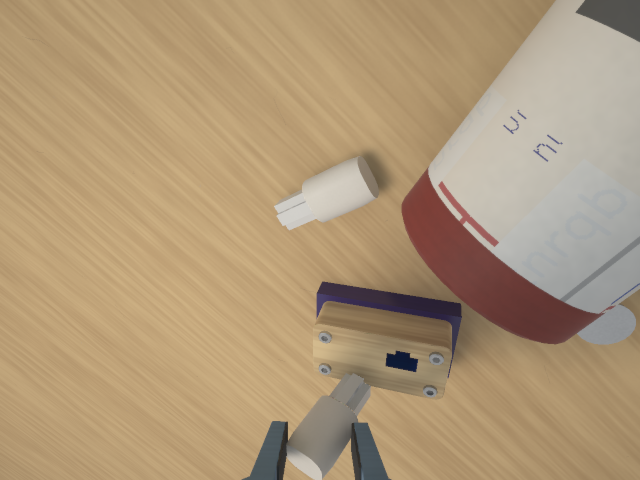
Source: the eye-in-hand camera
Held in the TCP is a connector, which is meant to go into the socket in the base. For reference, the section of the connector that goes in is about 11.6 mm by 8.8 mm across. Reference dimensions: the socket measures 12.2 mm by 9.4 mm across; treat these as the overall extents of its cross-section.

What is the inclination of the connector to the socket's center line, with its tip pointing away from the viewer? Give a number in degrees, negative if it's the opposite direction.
-6
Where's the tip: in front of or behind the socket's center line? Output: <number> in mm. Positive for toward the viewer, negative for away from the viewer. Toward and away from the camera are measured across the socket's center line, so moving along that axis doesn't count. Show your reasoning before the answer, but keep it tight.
Tip at [358, 384], socket at [401, 362]
Gap along the axis ≈ 3.2 mm
Pushed straight in, it lands at [359, 378]
Its miss has a component of 25.3 px away from the viewer
Scale that way ≈ 1.75 px/mm
Offset = 25.3 / 1.75 = 14.5 mm
So: -14.5
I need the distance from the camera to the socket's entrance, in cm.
17.0 cm
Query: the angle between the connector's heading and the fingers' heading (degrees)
47°
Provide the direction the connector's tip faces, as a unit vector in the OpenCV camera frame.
[0.56, -0.46, 0.69]
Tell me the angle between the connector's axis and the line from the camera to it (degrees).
57°
